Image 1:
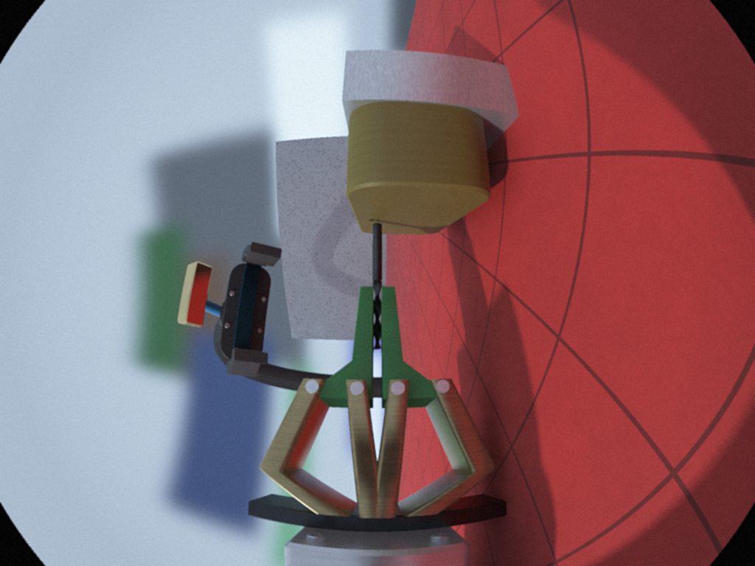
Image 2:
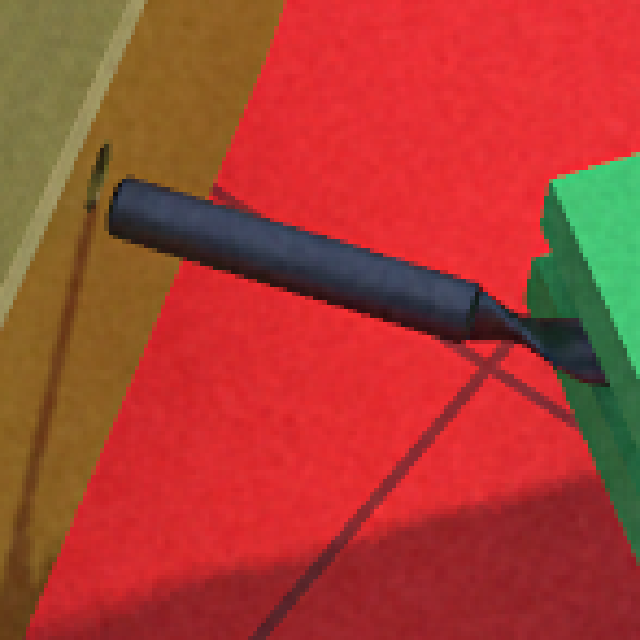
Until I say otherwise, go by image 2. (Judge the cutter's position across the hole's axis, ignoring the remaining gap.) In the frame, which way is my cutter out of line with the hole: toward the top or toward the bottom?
bottom
